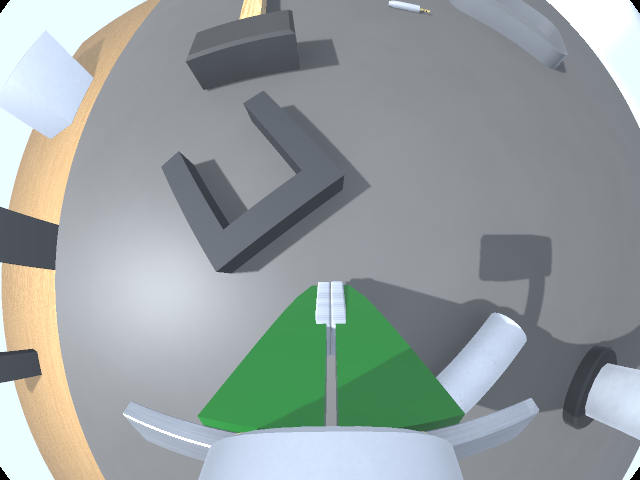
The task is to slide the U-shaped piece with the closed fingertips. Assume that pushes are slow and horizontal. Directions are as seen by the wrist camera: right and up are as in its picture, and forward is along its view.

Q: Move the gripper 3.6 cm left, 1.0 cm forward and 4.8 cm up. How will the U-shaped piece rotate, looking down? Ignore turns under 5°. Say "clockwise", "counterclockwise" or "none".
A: none

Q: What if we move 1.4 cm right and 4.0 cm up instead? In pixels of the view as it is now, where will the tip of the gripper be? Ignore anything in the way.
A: (358, 215)

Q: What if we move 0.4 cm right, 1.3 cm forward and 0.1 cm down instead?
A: (337, 292)

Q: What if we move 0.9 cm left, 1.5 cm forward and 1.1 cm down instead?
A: (314, 308)

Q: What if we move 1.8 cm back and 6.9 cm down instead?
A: (330, 423)

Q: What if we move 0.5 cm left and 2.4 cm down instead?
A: (319, 339)

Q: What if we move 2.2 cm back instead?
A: (333, 307)
